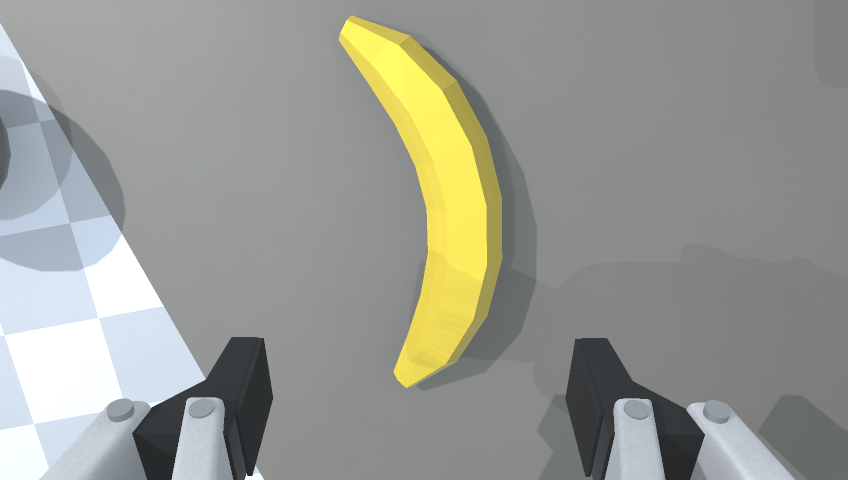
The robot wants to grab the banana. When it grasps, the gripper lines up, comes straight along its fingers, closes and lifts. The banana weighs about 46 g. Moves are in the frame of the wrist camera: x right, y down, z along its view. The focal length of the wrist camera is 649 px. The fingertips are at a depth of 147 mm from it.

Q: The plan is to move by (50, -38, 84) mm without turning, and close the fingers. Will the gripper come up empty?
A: Yes

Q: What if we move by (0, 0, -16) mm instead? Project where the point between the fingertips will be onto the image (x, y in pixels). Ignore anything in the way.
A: (419, 384)

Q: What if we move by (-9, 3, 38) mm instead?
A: (387, 352)

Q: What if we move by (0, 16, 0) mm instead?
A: (419, 437)

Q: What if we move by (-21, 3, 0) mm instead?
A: (327, 380)
